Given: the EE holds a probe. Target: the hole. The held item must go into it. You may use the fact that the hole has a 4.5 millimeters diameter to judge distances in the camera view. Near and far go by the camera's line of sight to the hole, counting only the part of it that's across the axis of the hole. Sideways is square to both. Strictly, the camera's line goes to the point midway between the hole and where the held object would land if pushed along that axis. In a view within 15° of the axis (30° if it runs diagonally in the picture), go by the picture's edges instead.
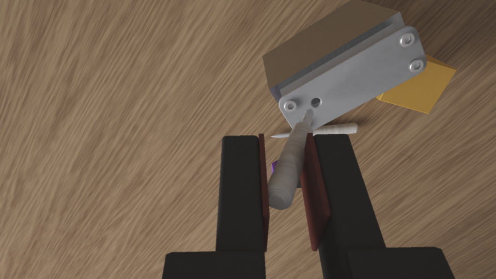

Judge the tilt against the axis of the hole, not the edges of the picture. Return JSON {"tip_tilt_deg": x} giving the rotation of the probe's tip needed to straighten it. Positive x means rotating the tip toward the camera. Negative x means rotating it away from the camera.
{"tip_tilt_deg": 10}
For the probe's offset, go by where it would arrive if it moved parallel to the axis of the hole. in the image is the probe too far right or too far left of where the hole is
too far left
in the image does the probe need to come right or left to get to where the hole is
right
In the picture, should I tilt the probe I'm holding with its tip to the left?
Yes
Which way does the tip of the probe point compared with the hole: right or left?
Right
